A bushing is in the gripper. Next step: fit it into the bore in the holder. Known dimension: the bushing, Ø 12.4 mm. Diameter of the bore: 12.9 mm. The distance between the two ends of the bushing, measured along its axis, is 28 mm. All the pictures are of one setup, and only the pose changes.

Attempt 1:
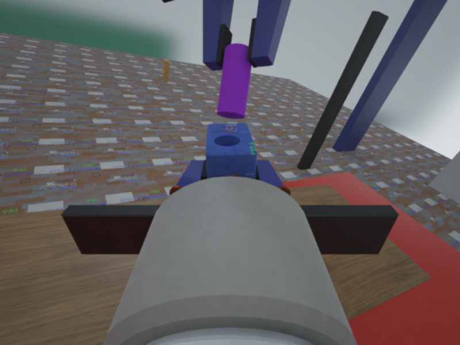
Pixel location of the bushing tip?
(230, 115)
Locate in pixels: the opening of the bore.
(227, 140)
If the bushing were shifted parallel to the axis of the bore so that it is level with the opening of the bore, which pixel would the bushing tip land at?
(230, 144)

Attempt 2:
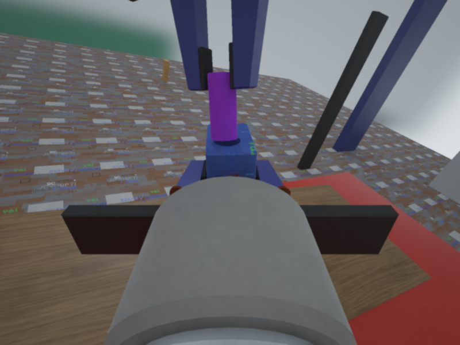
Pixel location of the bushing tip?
(224, 138)
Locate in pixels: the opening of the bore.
(227, 140)
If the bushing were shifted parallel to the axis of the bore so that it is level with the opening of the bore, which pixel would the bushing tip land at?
(224, 142)

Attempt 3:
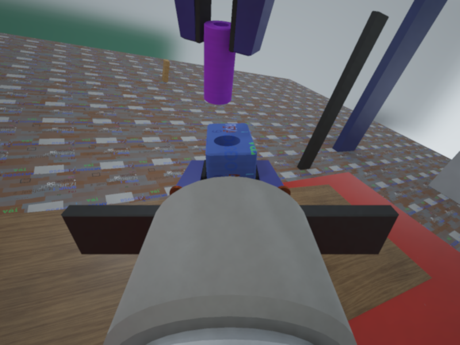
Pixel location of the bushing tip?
(217, 97)
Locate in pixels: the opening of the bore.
(227, 140)
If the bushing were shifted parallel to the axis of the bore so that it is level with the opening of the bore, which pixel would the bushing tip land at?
(218, 138)

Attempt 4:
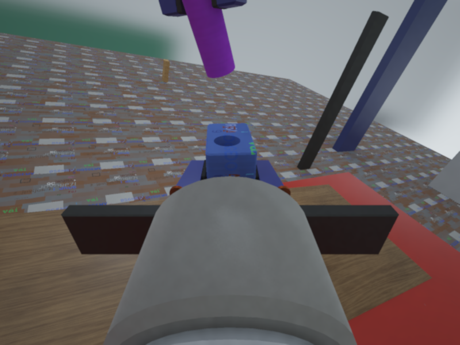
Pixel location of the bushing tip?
(220, 70)
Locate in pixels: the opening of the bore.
(227, 140)
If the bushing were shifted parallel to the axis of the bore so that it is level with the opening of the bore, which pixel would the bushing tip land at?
(222, 139)

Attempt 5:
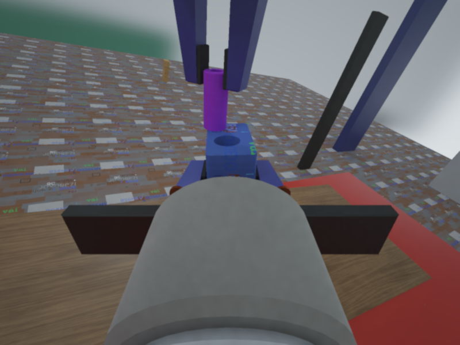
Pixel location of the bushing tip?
(214, 126)
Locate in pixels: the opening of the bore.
(227, 140)
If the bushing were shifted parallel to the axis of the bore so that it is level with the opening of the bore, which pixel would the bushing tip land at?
(214, 127)

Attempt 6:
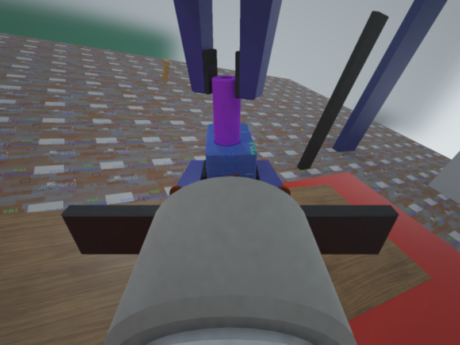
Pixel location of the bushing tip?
(227, 140)
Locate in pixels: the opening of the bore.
(227, 140)
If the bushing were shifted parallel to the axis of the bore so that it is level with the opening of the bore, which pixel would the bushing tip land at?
(227, 140)

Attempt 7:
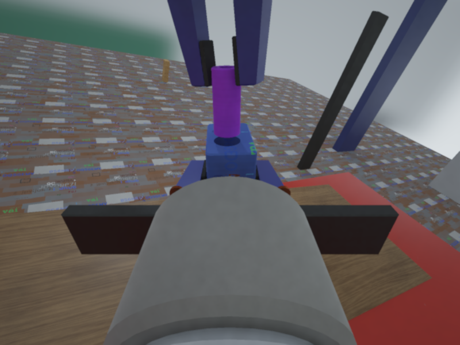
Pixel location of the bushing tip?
(226, 132)
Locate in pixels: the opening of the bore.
(227, 140)
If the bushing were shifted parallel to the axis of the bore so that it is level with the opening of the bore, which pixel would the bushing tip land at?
(227, 140)
